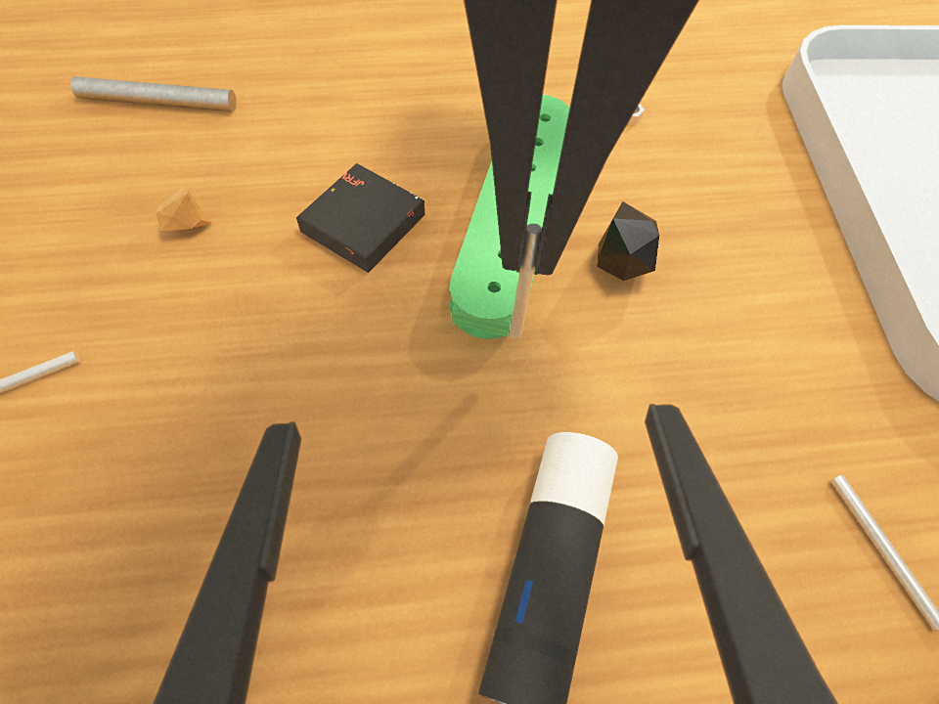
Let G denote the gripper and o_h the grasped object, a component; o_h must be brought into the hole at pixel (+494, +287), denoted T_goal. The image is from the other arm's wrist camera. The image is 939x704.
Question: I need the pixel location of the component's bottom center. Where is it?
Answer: (515, 334)
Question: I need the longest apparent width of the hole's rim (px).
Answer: 14 px
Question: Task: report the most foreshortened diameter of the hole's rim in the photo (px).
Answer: 11 px
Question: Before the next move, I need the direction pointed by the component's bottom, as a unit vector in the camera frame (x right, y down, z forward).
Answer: [-0.05, 0.59, 0.80]
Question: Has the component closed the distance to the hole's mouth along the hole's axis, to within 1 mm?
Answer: yes
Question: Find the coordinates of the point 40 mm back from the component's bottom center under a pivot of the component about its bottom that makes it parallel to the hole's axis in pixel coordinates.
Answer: (529, 255)
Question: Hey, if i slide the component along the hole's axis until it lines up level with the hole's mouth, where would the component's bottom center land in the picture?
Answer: (515, 334)
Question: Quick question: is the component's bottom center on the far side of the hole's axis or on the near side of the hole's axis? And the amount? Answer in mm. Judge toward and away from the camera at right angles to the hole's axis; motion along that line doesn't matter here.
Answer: near side, 17.5 mm
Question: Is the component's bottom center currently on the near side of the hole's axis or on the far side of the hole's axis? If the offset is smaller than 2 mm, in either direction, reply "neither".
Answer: near side
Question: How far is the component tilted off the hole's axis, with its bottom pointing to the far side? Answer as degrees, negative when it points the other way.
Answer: -7.1
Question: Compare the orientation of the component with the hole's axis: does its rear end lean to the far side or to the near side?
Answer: far side
